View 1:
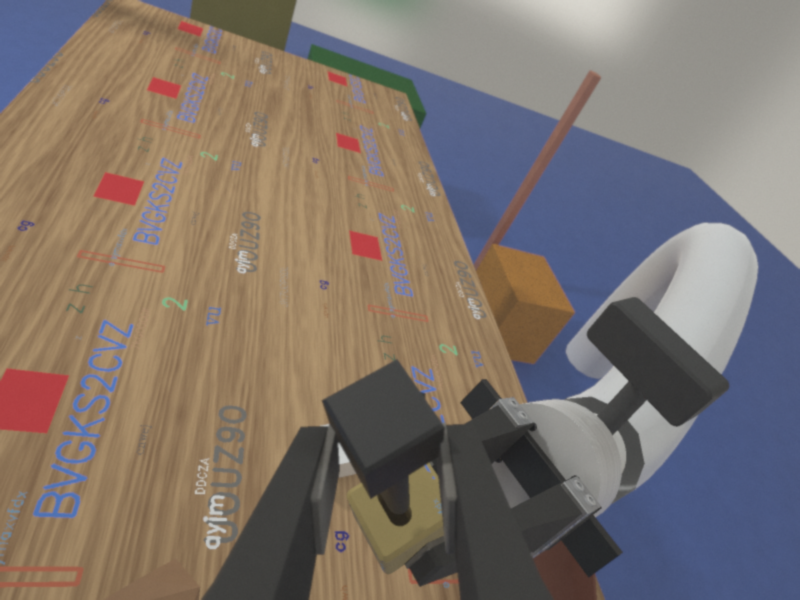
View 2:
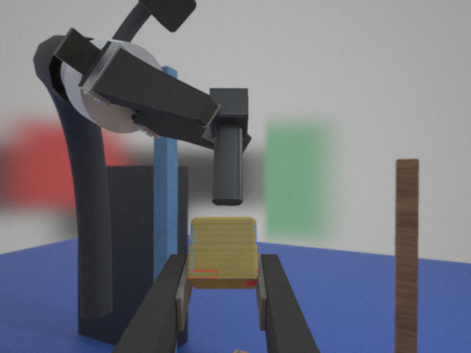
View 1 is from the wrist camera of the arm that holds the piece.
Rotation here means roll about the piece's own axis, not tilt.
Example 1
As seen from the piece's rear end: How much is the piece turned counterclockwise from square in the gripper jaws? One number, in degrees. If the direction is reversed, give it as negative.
31
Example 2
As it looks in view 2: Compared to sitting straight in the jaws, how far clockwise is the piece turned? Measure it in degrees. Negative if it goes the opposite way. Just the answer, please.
31
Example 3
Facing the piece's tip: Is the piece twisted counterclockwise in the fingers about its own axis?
no
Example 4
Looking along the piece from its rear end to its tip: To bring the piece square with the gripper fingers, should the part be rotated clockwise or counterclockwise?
clockwise
